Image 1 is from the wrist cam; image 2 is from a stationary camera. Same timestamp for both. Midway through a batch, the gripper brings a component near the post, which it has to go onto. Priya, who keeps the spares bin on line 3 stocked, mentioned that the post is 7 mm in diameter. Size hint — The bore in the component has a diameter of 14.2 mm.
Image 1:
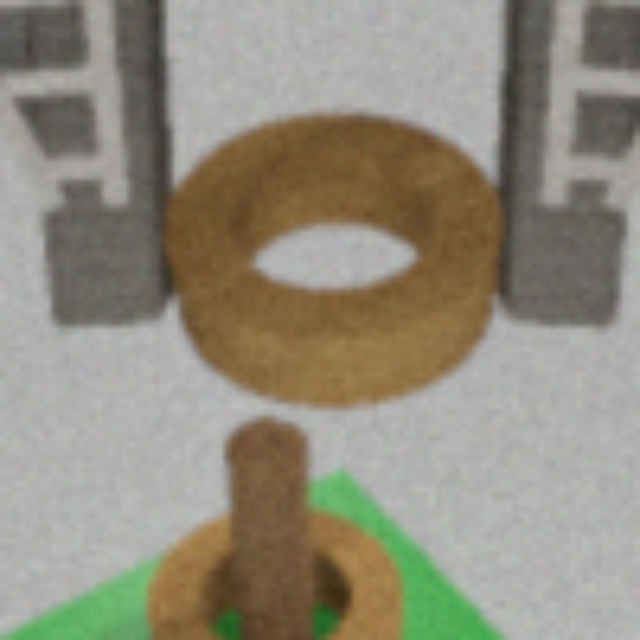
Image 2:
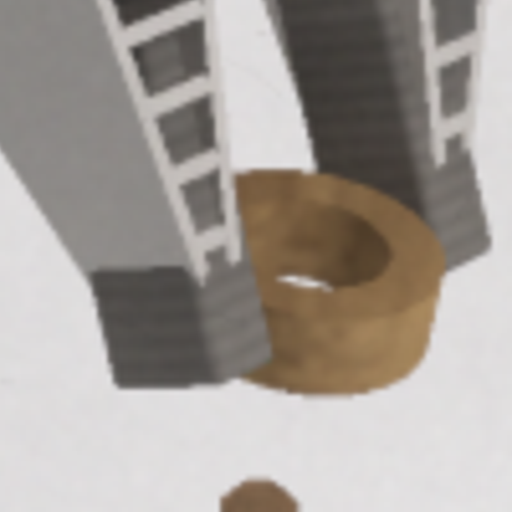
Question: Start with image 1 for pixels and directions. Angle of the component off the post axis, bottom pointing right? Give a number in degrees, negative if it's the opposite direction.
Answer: 2
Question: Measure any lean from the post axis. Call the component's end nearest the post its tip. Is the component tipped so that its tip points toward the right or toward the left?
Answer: Its tip points toward the right.
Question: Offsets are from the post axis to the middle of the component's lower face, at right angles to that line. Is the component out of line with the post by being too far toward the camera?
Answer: No
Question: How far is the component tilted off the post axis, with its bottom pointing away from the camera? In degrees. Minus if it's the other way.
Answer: 10
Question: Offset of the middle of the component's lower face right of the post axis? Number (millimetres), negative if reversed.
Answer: 5.7
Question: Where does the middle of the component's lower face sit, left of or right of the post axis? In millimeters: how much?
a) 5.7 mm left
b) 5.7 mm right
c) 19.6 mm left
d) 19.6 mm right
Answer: b
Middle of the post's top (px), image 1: (266, 432)
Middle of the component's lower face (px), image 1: (336, 290)
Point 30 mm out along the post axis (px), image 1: (251, 122)
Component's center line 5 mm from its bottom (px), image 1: (334, 246)
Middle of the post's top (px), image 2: (260, 488)
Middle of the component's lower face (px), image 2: (294, 320)
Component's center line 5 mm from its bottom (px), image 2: (304, 273)
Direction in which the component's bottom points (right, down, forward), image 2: [-0.14, 0.87, 0.48]
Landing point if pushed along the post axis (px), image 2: (286, 462)
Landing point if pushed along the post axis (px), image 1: (336, 419)
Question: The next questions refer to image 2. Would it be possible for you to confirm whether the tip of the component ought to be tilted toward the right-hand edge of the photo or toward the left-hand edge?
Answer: It ought to be tilted toward the right-hand edge.
